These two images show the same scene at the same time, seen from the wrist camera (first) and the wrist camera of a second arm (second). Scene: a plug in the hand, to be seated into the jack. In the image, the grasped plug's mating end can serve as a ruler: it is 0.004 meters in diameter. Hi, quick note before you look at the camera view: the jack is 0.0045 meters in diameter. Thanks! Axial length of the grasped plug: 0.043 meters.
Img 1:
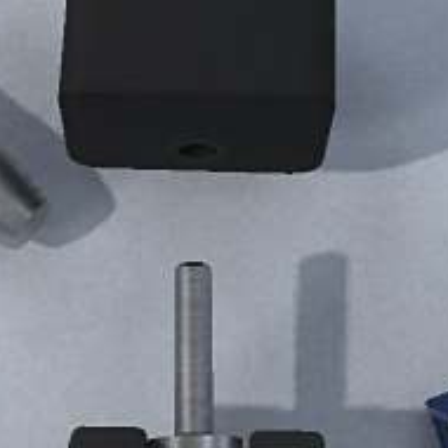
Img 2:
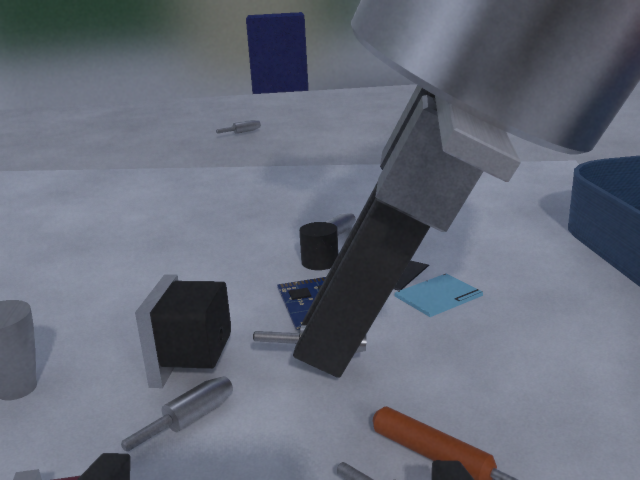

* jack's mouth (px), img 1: (197, 150)
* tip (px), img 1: (192, 264)
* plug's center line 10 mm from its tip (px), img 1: (193, 360)
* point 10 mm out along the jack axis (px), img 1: (194, 239)
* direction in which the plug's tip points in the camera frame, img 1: [-0.03, -0.91, 0.42]
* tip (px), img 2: (253, 336)
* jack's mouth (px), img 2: (221, 334)
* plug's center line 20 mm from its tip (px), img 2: (306, 338)
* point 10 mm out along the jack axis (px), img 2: (246, 335)
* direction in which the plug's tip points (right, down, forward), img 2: [-1.00, -0.05, 0.07]
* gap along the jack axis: 13 mm
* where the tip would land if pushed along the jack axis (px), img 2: (221, 335)
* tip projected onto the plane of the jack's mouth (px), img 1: (197, 151)
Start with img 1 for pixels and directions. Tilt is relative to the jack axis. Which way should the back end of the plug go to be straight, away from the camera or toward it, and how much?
Toward the camera, 3.6 degrees.
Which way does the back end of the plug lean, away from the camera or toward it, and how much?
Away from the camera, 3.6 degrees.
